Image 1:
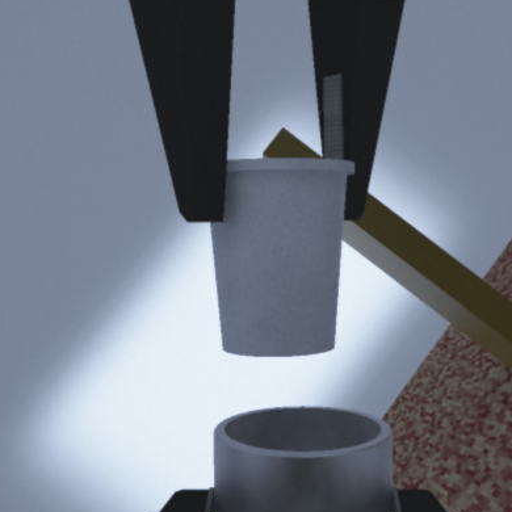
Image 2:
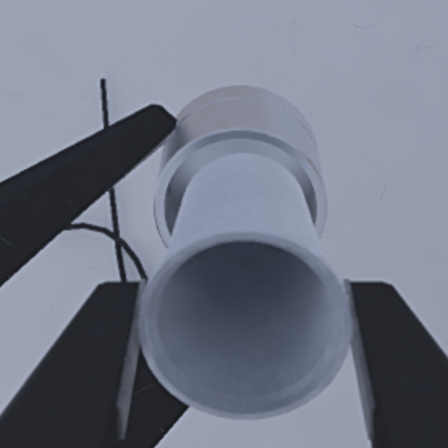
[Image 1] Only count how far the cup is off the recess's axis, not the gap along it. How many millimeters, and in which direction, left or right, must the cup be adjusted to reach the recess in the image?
5 mm, right
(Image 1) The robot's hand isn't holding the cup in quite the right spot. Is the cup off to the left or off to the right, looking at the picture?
It's off to the left.
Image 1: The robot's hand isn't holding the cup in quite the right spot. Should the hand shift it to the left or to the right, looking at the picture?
It should shift it to the right.
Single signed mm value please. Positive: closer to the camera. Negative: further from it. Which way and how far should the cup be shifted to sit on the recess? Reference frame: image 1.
6
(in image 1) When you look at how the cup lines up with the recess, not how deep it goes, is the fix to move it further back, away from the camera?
No
